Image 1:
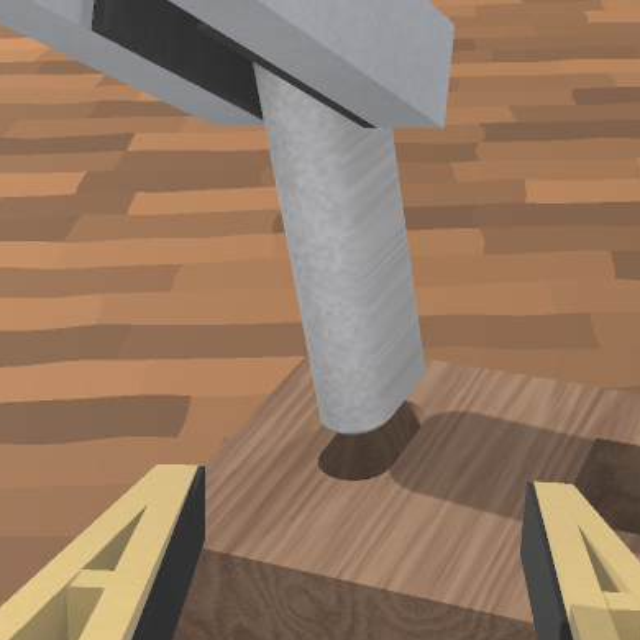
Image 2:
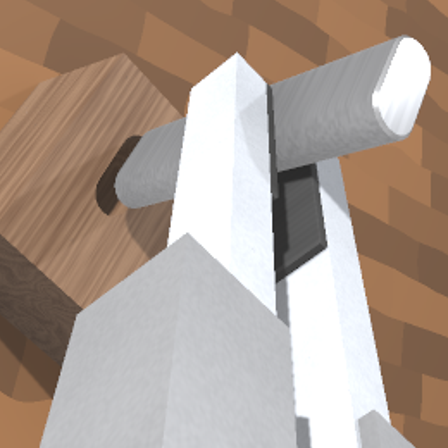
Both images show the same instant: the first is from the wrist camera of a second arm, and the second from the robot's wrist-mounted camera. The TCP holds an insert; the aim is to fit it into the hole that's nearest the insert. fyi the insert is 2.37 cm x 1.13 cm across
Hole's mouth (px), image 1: [372, 437]
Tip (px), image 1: [375, 397]
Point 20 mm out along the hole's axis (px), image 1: [365, 325]
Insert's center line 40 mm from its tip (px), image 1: [334, 149]
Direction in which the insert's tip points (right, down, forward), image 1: [0.11, 0.85, 0.52]
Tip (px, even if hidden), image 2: [143, 168]
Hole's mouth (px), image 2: [126, 174]
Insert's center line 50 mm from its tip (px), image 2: [263, 129]
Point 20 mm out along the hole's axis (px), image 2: [172, 166]
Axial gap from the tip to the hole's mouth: 7 mm
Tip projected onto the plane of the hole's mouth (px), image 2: [129, 170]
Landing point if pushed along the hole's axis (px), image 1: [377, 433]

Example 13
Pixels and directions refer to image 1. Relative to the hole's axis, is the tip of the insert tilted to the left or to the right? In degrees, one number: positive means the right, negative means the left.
4.8

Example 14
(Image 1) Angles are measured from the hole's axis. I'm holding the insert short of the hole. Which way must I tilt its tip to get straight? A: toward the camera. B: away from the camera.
B

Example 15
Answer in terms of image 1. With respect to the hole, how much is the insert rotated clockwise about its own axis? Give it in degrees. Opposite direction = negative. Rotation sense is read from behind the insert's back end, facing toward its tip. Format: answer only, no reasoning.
0.9

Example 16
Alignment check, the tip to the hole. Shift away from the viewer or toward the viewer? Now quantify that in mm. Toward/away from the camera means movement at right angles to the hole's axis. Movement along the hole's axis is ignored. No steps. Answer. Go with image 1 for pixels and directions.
Toward, 1 mm

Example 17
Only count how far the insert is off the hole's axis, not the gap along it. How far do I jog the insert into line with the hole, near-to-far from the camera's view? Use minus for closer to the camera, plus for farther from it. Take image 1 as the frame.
-1 mm

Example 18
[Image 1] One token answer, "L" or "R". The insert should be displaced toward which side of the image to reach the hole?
L

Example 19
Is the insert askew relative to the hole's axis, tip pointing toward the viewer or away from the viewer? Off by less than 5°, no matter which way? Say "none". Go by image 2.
none
